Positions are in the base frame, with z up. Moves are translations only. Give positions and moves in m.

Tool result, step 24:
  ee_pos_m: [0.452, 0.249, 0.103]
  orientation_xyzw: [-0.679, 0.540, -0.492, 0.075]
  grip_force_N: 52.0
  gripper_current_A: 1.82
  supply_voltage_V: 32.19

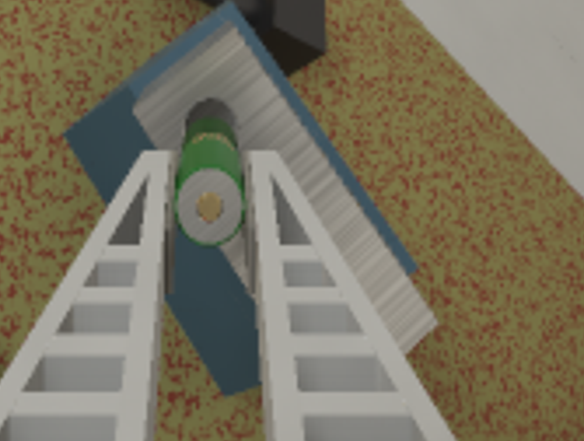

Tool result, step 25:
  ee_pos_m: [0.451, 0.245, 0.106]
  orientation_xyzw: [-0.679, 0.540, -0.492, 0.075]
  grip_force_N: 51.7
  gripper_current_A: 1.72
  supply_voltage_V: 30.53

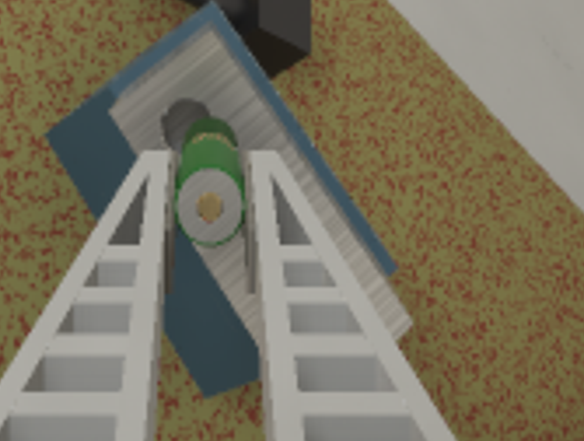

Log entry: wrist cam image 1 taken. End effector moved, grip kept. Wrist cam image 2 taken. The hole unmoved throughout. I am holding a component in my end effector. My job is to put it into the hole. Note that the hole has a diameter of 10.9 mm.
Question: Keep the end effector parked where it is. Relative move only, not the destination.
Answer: [0.000, 0.000, 0.000]
